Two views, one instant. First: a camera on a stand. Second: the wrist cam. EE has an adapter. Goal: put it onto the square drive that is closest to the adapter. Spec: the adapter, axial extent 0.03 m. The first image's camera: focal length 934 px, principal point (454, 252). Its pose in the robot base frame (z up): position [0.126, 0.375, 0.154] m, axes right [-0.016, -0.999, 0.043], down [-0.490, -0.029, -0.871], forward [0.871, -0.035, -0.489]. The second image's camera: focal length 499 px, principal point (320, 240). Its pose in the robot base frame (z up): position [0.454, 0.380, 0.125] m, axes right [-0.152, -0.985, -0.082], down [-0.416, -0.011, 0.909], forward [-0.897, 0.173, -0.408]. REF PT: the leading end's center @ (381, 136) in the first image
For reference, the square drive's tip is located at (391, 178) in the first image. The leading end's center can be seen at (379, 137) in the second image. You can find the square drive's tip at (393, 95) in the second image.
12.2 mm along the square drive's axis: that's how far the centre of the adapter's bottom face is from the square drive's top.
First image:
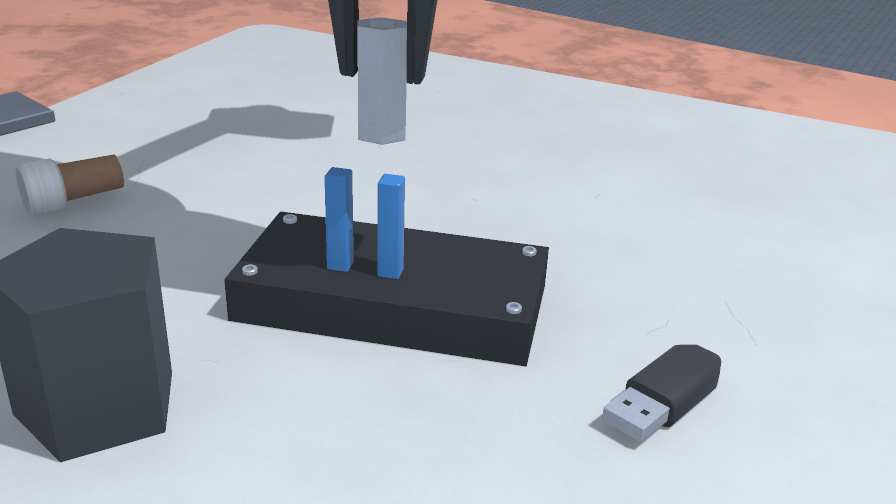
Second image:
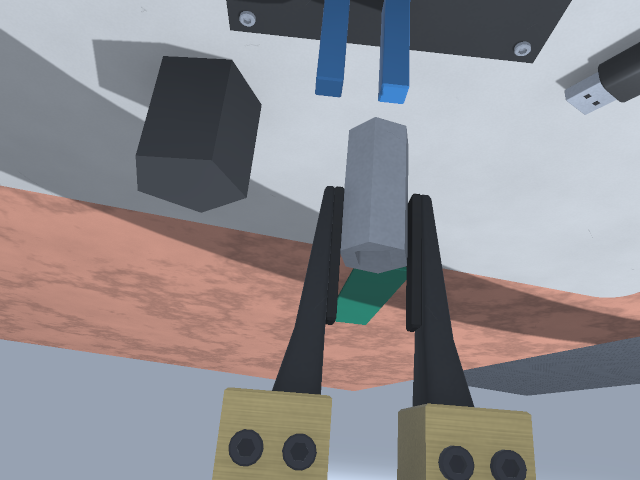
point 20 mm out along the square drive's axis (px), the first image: (392, 109)
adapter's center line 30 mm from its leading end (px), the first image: (382, 24)
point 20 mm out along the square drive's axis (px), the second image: (391, 167)
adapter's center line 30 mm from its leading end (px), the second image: (373, 258)
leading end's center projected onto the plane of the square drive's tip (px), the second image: (381, 94)
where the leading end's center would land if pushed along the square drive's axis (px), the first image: (381, 177)

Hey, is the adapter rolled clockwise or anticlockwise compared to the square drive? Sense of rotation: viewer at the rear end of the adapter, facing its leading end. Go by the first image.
anticlockwise

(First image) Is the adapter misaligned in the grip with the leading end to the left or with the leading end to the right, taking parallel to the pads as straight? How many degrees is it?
right, 1.3 deg

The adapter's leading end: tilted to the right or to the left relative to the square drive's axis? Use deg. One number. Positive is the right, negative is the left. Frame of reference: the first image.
-0.1

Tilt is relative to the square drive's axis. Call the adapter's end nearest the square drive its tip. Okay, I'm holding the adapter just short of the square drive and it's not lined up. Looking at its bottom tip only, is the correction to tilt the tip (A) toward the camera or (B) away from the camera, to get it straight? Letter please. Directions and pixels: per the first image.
B

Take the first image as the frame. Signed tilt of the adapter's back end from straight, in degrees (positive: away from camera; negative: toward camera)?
+3.1°
